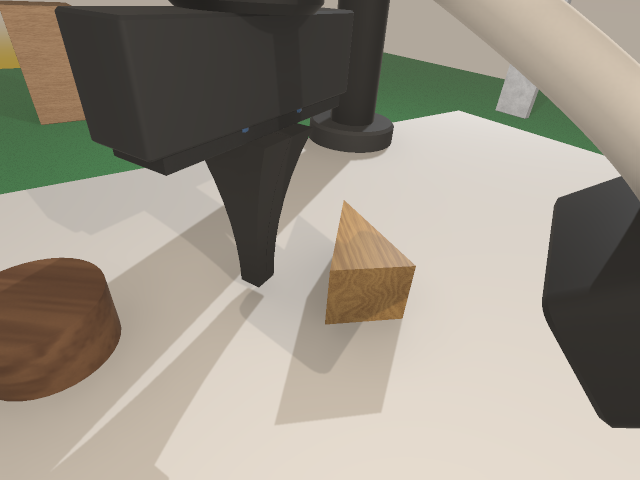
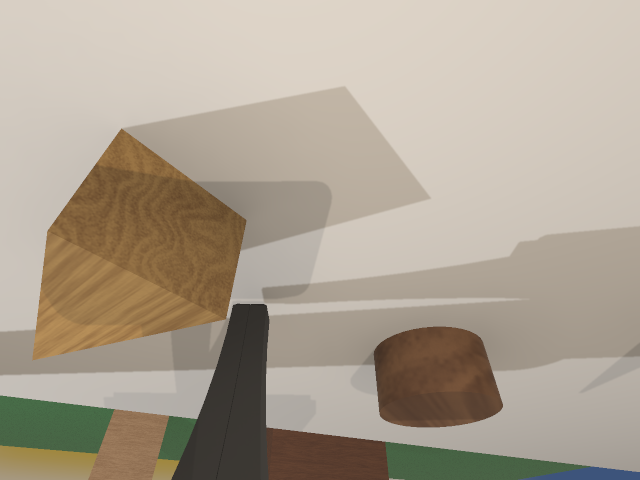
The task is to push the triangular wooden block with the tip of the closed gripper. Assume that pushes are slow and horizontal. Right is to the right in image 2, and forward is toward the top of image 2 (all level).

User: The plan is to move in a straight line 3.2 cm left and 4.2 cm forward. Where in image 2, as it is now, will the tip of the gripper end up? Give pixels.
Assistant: (124, 236)

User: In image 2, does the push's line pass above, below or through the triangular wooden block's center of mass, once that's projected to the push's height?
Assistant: Below it

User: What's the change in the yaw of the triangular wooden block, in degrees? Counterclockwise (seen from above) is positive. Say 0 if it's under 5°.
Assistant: -23

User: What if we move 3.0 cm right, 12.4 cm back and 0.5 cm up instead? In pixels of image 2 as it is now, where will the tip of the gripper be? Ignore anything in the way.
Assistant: (325, 417)

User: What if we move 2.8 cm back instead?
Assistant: (261, 342)

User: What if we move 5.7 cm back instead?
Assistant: (268, 367)
